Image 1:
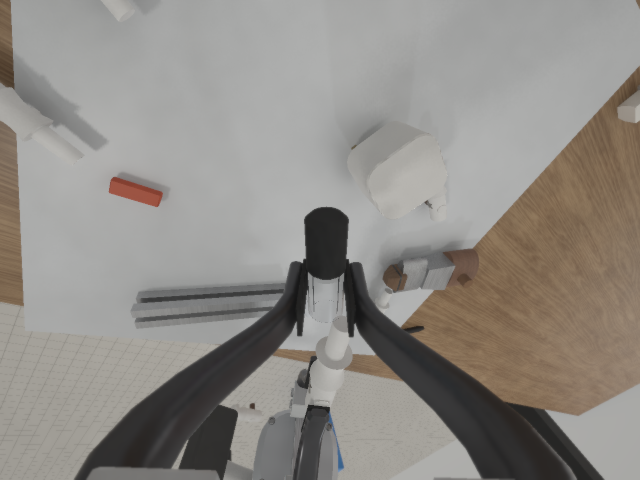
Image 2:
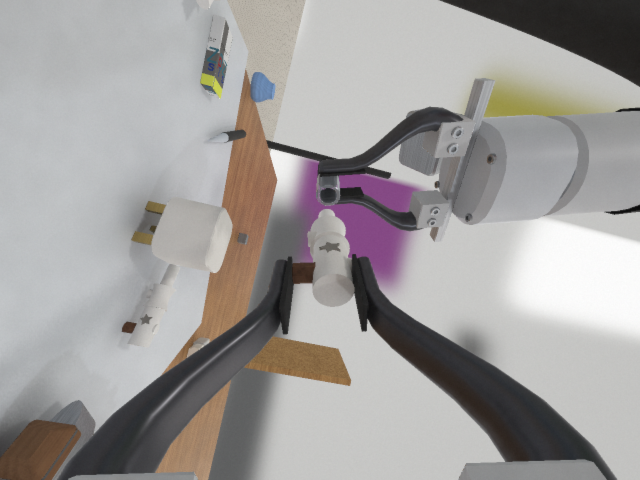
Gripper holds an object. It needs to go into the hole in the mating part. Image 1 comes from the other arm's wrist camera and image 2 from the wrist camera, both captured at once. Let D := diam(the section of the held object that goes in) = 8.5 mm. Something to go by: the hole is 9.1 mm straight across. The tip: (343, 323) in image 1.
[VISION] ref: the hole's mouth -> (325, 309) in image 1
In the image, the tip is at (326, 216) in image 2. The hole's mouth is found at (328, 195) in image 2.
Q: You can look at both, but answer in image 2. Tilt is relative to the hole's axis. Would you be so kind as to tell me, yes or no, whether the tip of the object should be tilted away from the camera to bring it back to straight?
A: No
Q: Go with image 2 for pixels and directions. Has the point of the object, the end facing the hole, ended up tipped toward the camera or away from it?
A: Away from it
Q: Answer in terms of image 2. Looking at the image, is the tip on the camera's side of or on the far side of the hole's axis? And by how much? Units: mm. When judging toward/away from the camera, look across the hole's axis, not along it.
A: far side, 6.9 mm
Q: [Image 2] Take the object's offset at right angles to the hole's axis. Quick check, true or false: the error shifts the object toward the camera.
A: False
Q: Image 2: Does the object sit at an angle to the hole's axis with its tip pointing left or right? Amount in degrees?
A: left, 2.2°
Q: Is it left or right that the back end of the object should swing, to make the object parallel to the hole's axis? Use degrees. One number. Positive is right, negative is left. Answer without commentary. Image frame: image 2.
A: -2.2
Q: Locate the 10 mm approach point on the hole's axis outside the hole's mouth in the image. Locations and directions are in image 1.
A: (325, 326)
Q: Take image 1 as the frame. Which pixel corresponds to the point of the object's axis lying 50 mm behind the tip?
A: (320, 392)
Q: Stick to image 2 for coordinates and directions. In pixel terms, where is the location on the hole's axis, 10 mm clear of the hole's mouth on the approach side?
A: (328, 205)
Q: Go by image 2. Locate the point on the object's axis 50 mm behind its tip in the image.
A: (331, 273)
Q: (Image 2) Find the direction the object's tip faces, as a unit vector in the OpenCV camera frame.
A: [-0.01, -0.48, 0.88]
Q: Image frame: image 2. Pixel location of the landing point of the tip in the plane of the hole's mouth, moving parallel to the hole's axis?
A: (326, 207)
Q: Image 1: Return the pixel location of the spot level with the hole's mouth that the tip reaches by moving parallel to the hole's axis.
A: (344, 307)
